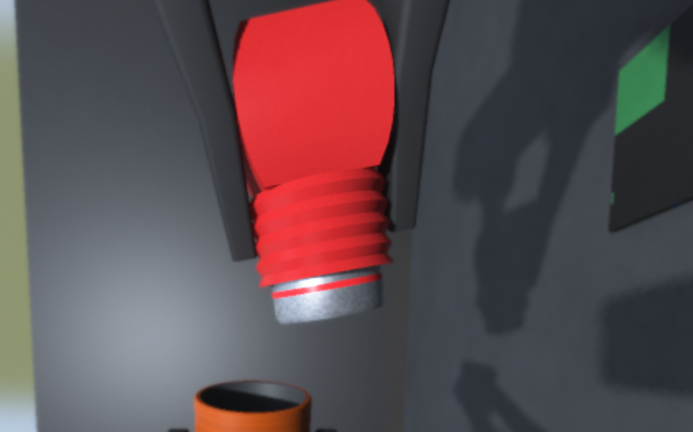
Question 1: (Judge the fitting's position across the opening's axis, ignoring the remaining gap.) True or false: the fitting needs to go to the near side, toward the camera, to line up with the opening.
True
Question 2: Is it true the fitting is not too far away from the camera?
No
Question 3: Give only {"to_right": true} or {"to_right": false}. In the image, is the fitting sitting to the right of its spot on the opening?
{"to_right": true}
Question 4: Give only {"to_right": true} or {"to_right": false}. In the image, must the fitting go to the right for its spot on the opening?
{"to_right": false}
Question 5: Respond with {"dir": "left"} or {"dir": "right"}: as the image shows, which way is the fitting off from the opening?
{"dir": "right"}
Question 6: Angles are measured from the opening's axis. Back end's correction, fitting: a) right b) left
a
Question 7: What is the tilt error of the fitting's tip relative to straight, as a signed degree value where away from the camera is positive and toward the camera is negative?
-4°
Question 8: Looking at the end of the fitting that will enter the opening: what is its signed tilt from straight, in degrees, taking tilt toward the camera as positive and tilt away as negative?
4°
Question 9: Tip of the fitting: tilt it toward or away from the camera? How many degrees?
Away, 4°
